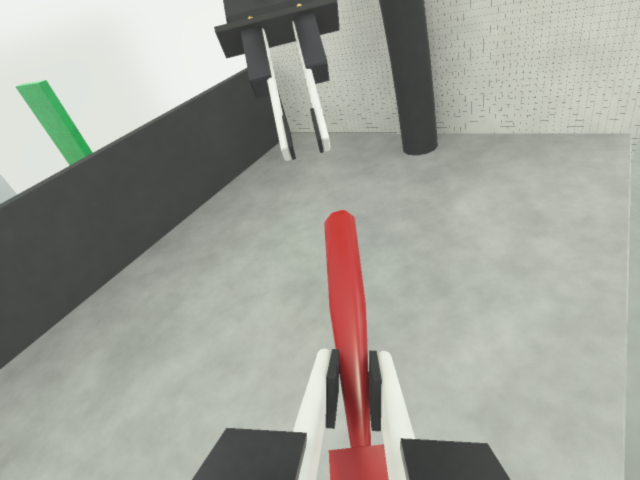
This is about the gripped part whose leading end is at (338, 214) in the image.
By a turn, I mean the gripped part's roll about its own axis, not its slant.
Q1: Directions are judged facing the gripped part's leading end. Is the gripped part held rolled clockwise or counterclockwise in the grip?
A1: clockwise
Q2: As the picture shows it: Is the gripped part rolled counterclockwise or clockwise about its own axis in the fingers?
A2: counterclockwise
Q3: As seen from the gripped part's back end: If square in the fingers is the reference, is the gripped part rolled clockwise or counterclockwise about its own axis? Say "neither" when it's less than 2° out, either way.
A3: counterclockwise
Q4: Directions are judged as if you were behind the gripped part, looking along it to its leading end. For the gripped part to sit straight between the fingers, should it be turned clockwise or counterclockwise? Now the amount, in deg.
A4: clockwise, 15°
